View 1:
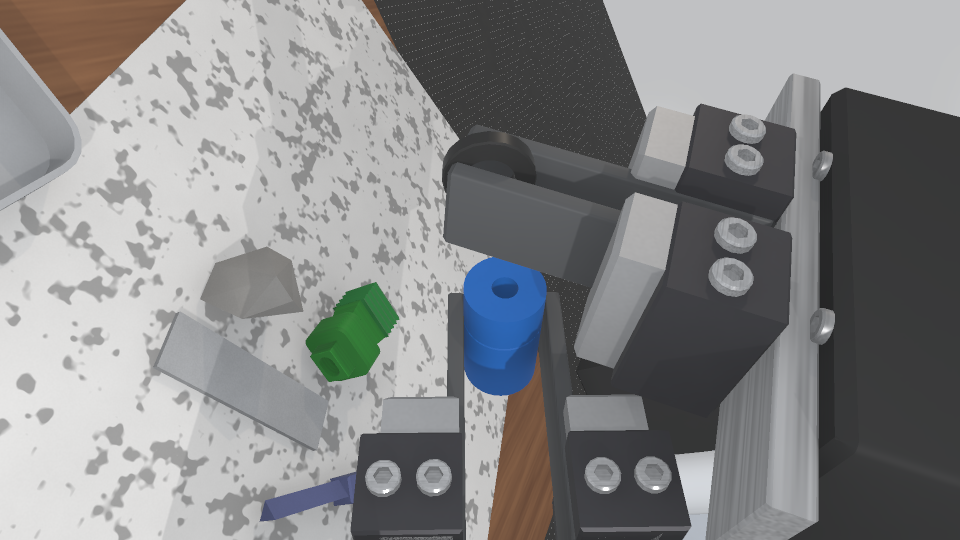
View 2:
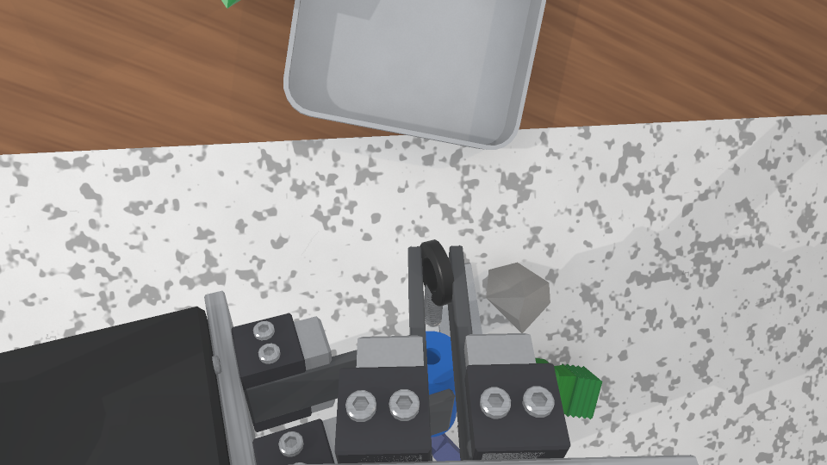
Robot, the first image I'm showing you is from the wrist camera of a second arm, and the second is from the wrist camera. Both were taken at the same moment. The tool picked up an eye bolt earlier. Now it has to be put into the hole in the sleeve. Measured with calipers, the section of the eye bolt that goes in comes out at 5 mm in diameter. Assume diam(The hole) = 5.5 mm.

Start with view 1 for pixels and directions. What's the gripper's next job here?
Tilt the eye bolt's rear end 2° right, pivoting on its tip. Shift the eye bolt 3 mm right and 1 mm toward the camera. Then push it straight in.
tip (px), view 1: [489, 246]
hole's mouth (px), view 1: [505, 287]
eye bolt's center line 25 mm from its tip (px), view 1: [488, 141]
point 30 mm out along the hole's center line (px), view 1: [513, 179]
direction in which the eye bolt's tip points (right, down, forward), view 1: [0.03, 0.65, 0.76]
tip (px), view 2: [432, 320]
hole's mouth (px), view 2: [430, 356]
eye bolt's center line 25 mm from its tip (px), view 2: [437, 251]
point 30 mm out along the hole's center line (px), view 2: [433, 284]
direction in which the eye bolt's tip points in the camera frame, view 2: [-0.01, 0.75, 0.66]
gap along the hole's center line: 11 mm
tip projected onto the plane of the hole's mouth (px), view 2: [431, 345]
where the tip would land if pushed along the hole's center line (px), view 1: [488, 281]
